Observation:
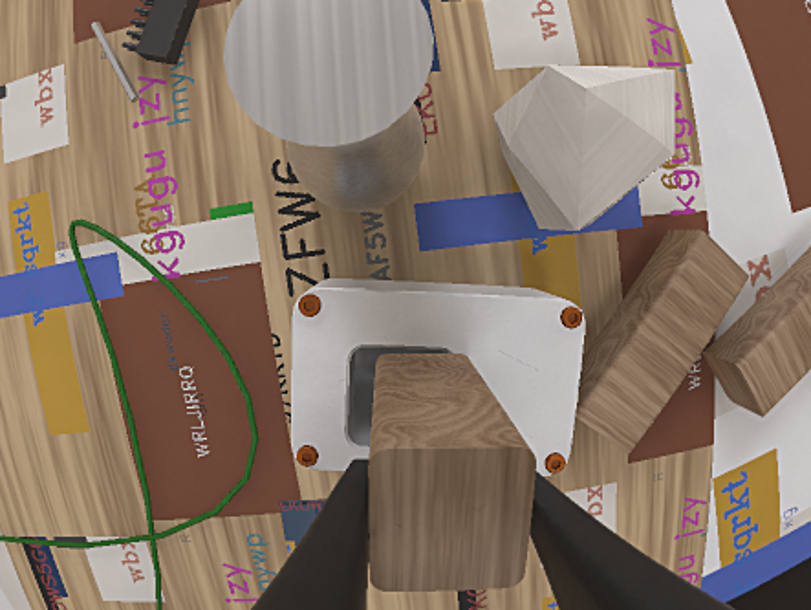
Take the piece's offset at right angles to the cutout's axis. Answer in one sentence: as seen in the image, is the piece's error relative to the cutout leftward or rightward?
Its error is rightward.
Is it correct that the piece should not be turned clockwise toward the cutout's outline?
No
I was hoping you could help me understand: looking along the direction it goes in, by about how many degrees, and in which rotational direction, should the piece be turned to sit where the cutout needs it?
3° clockwise
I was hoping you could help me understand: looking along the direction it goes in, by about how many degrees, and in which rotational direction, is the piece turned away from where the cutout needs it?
3° counterclockwise
